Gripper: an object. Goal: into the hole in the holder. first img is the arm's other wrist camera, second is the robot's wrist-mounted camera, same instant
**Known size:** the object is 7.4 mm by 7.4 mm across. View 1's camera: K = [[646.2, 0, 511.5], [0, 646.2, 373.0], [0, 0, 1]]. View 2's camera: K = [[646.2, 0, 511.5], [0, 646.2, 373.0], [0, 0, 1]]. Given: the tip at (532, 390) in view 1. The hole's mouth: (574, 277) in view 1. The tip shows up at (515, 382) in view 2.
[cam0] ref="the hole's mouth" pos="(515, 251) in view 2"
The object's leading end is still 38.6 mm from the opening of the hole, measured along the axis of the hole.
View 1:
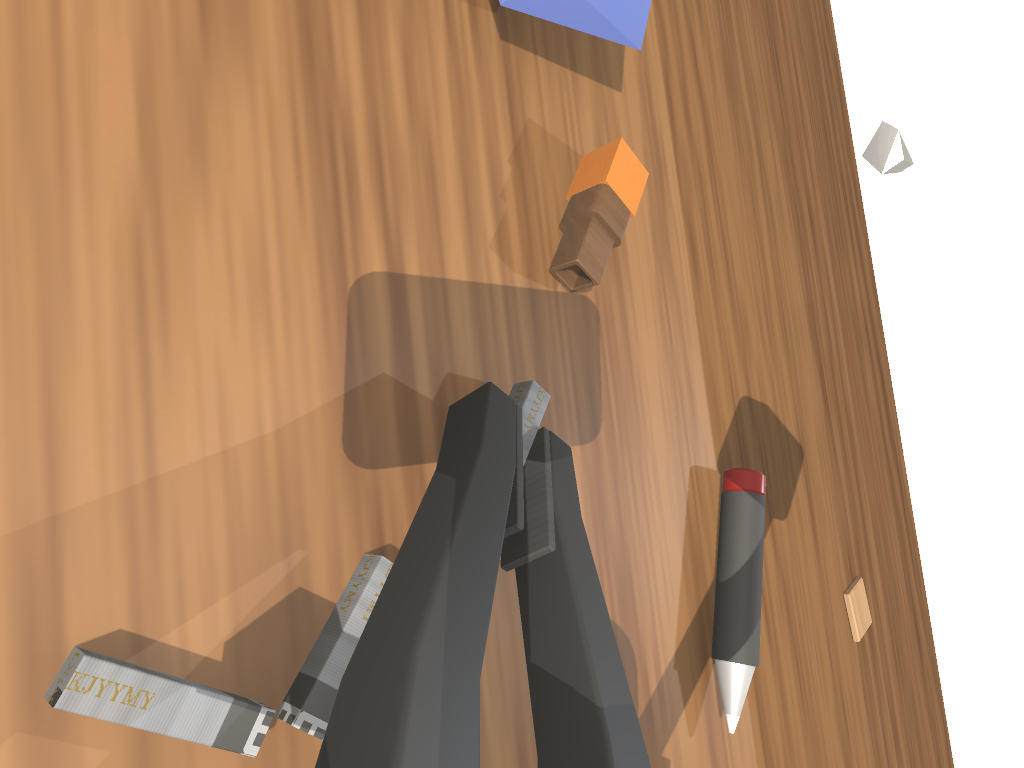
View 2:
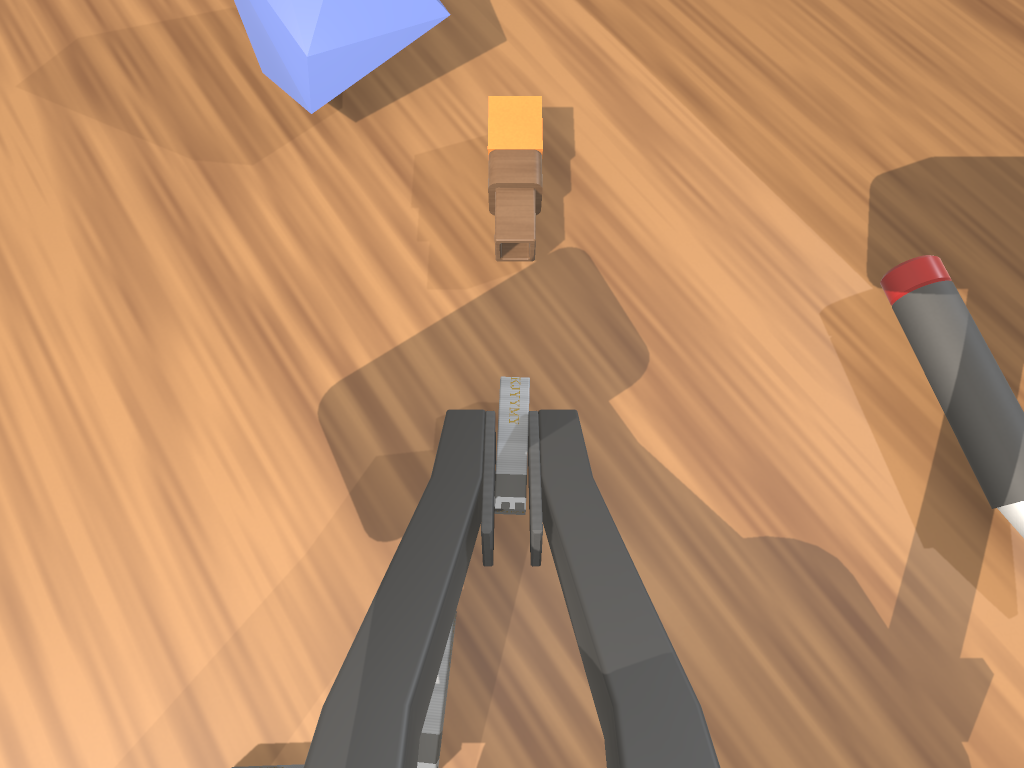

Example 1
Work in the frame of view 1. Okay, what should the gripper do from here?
It's lined up and straight, so guide it straight in.
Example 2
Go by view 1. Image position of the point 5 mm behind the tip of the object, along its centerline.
(525, 406)
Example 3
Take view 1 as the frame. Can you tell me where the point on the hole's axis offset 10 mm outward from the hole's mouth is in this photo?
(564, 304)
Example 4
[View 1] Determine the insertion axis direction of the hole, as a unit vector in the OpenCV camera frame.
[0.32, -0.82, 0.47]
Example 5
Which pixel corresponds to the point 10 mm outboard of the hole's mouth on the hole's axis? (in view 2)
(515, 283)
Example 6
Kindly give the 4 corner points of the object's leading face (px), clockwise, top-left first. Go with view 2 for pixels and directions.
(500, 376), (530, 377), (529, 388), (500, 387)
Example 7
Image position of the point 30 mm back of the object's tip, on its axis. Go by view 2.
(510, 501)
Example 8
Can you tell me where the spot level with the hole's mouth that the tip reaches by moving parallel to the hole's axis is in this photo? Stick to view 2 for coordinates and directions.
(514, 251)
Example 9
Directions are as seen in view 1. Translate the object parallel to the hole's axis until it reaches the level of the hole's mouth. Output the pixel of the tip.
(574, 277)
